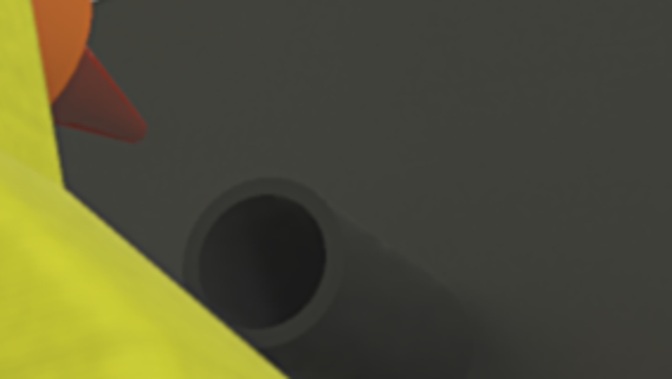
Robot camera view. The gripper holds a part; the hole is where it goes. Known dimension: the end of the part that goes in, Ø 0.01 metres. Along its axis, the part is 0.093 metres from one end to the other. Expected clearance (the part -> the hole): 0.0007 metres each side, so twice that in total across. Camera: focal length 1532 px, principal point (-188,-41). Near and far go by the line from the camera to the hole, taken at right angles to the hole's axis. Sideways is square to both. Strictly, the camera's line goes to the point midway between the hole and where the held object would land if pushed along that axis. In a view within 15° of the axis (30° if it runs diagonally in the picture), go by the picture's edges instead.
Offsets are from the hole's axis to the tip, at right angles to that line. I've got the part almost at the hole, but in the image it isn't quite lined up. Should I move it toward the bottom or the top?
bottom
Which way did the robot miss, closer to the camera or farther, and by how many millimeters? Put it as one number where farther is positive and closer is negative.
+6.3 mm
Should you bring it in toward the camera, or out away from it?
In toward the camera
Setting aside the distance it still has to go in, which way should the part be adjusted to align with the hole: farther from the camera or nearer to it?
Nearer
